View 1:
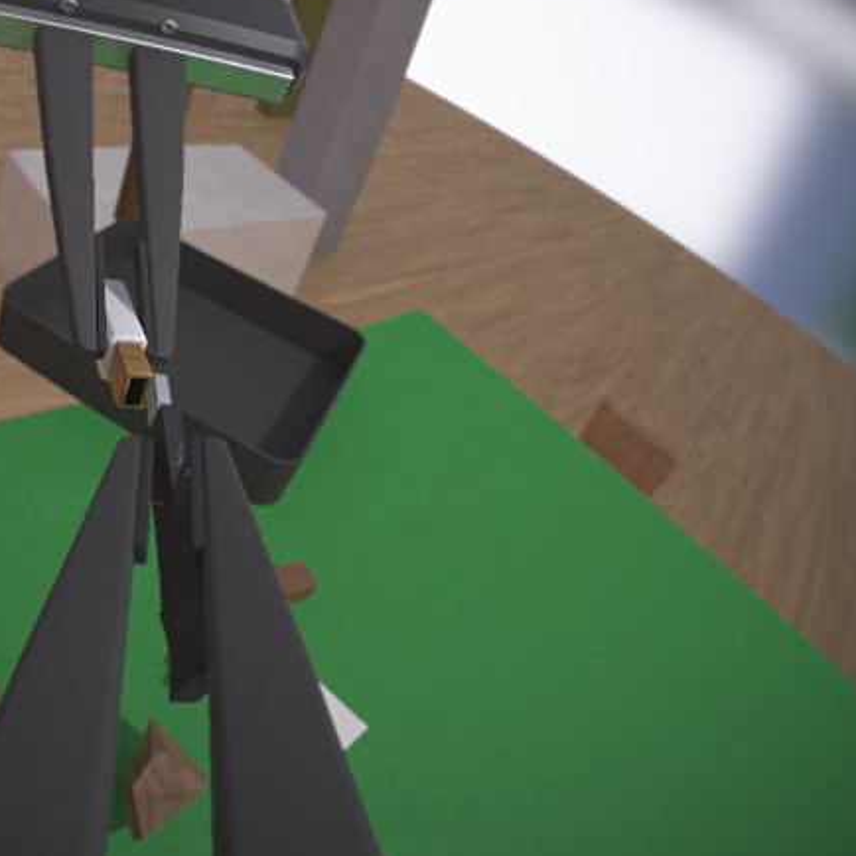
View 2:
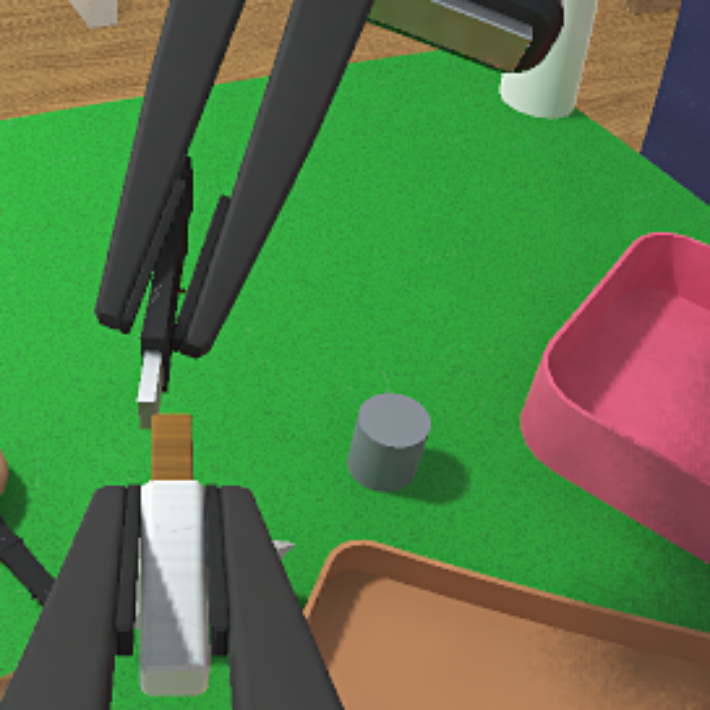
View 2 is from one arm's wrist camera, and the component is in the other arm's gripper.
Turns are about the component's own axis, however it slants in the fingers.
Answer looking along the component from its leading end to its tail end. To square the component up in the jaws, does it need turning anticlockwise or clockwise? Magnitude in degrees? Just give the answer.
clockwise, 18.1 deg
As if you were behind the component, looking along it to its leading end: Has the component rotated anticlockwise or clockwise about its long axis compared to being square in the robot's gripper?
clockwise
